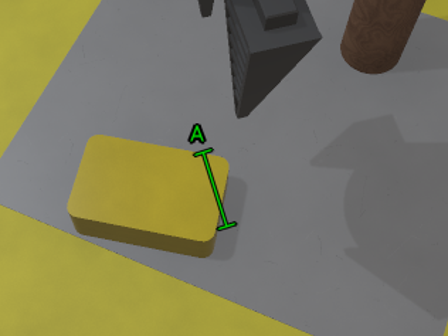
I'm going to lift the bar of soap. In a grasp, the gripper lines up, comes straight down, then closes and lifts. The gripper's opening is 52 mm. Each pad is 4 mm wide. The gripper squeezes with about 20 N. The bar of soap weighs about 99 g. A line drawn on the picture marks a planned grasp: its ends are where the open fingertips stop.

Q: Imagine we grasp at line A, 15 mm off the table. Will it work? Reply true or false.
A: false
